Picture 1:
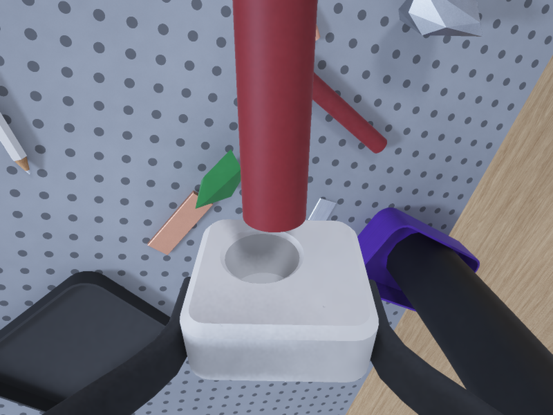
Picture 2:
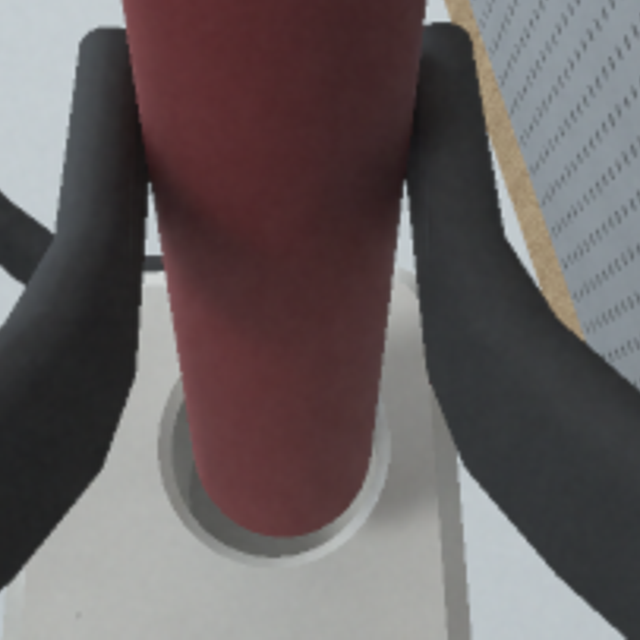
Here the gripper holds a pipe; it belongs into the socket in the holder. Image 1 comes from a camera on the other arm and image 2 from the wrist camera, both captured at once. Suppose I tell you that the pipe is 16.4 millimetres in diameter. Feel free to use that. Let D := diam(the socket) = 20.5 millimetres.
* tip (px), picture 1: (274, 214)
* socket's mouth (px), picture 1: (262, 253)
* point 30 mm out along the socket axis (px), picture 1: (259, 152)
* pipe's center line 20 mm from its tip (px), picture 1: (274, 140)
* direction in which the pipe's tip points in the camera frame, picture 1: [0.00, 0.86, 0.51]
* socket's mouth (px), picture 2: (273, 441)
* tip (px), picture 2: (282, 441)
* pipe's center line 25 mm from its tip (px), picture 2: (280, 349)
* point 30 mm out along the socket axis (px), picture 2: (245, 337)
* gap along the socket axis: 11.6 mm
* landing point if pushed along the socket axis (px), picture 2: (290, 476)
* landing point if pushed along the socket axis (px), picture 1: (274, 249)
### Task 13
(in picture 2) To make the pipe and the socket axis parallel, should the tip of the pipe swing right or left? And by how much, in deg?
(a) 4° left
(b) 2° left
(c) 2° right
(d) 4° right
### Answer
d
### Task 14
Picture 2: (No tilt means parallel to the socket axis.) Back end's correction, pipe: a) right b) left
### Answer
b
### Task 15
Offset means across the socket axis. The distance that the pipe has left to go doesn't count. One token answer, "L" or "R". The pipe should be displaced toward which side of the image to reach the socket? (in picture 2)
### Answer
L
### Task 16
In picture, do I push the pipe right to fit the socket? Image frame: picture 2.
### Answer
No
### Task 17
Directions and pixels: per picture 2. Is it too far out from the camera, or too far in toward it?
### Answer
Too far in toward the camera, 3.6 mm.
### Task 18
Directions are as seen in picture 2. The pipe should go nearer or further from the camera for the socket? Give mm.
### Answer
Further, 3.6 mm.
